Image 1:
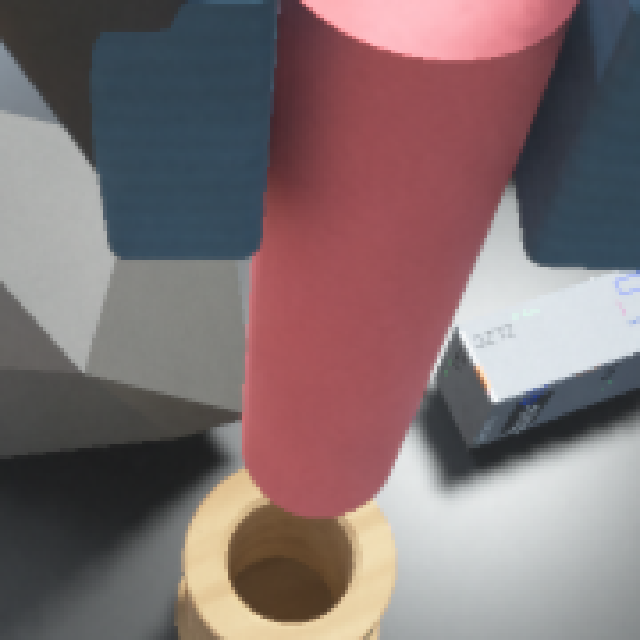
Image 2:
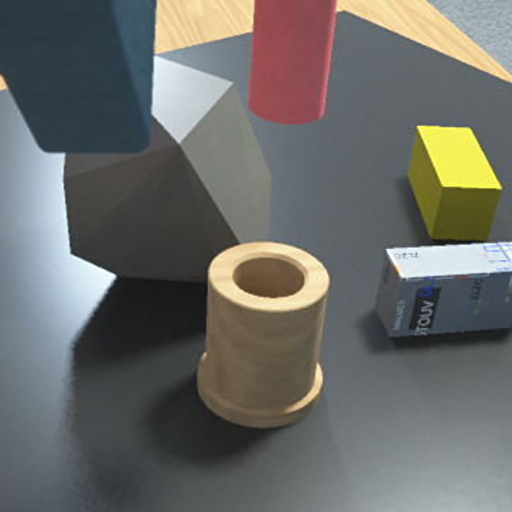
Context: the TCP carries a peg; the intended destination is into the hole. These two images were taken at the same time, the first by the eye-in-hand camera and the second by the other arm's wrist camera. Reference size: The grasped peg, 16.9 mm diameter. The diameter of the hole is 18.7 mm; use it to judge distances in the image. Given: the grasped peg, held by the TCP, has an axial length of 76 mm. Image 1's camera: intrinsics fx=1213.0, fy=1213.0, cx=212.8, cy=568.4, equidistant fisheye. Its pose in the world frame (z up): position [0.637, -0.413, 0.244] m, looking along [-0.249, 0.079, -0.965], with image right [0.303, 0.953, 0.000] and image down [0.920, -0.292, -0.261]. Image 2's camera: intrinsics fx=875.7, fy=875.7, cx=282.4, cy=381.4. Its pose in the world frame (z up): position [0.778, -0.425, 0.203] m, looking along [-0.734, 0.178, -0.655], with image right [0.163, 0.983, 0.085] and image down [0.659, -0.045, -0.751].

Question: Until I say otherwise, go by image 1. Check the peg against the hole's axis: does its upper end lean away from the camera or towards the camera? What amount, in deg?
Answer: 0°

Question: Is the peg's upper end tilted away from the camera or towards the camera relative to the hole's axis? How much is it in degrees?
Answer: 0°

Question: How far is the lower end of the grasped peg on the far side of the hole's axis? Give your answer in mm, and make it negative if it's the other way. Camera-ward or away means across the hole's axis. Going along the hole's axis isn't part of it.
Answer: 0.7

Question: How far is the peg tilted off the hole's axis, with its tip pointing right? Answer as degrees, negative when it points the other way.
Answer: 0

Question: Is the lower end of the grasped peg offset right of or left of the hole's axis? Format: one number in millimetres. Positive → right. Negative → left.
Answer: 0.2
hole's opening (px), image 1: (290, 559)
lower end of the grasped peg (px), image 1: (318, 444)
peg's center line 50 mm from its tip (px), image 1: (375, 193)
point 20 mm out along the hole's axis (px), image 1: (300, 517)
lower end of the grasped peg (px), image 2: (285, 107)
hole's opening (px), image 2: (269, 274)
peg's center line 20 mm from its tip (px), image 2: (294, 15)
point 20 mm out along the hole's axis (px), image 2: (275, 204)
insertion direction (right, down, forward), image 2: [-0.08, 0.75, 0.66]
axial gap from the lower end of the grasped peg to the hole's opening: 44.1 mm
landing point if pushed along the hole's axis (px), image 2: (270, 273)
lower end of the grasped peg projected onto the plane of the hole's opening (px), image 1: (293, 554)
